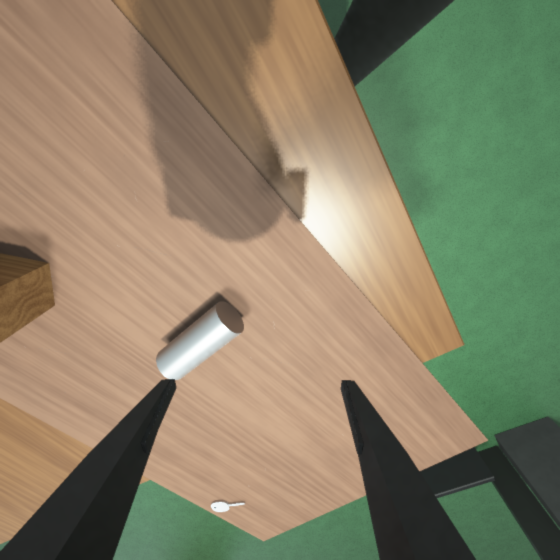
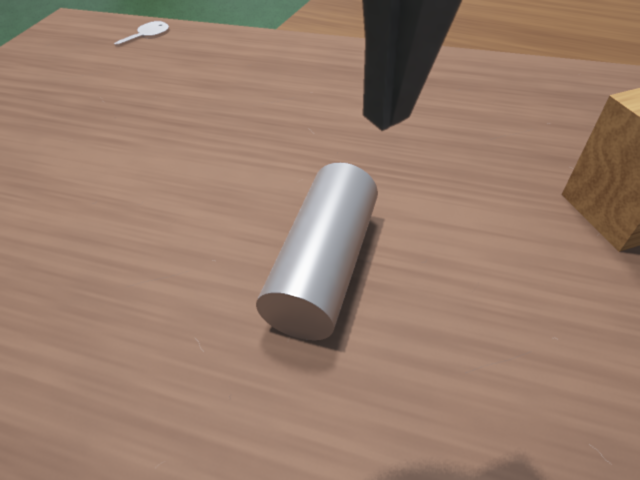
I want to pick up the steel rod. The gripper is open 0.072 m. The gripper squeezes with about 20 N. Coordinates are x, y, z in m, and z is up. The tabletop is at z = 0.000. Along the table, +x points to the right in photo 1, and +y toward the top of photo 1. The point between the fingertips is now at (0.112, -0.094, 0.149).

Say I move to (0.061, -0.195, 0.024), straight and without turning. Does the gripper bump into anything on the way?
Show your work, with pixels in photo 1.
Path of the gripper's tip: (258, 383) to (219, 362)
Height above the table: 0.149 m to 0.024 m
After 0.153 m, a finger hits the steel rod at (182, 363).
Answer: Yes.

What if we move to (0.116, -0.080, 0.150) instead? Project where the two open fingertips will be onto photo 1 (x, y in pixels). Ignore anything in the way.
(179, 358) and (355, 359)

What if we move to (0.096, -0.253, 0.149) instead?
(190, 554) and (296, 555)

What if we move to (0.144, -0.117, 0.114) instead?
(256, 366) and (379, 367)

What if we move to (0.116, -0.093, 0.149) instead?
(185, 380) and (350, 381)
